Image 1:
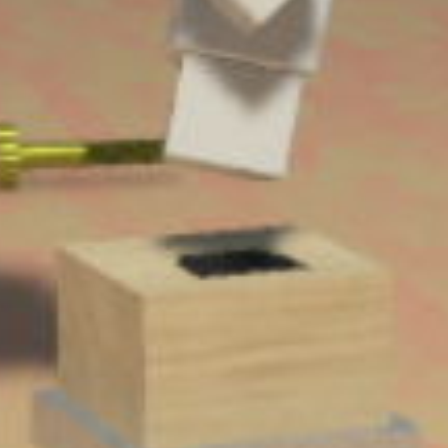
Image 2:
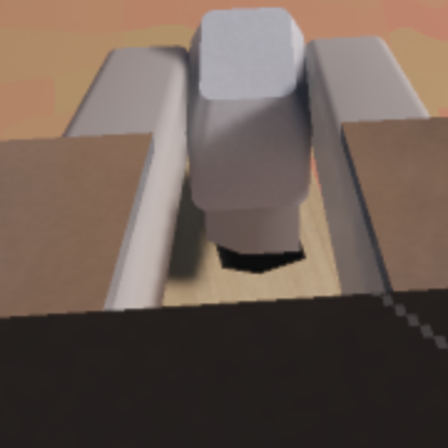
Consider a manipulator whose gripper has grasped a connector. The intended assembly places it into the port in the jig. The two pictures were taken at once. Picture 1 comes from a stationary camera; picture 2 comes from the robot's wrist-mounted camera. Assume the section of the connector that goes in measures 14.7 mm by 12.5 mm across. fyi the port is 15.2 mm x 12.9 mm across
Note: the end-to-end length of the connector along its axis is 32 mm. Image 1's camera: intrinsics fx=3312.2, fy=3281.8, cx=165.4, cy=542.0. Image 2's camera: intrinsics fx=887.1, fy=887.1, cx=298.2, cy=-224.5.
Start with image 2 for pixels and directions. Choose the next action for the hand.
Swing the connector's tail end 15 deg right and 11 deg down in the image, pivoting on its leading end. Twist it 19 deg counterclockwise, as seen from its tail end. Shift the connector 0.0027 m right and 0.0021 m up in the image. Then push it straight in.
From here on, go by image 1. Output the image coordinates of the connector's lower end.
[219, 169]
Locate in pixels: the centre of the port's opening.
[236, 262]
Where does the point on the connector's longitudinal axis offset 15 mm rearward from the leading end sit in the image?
[241, 51]
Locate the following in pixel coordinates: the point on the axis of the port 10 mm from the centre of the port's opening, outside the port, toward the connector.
[236, 184]
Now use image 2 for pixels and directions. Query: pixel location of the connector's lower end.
[252, 203]
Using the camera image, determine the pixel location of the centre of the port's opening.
[251, 219]
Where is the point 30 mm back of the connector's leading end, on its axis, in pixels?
[247, 60]
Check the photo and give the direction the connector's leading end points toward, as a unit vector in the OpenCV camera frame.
[-0.01, 0.85, 0.53]
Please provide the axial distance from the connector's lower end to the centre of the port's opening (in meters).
0.0113 m
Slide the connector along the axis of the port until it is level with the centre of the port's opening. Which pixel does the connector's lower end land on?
[233, 231]
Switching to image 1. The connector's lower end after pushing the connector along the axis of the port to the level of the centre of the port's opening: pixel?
[219, 258]
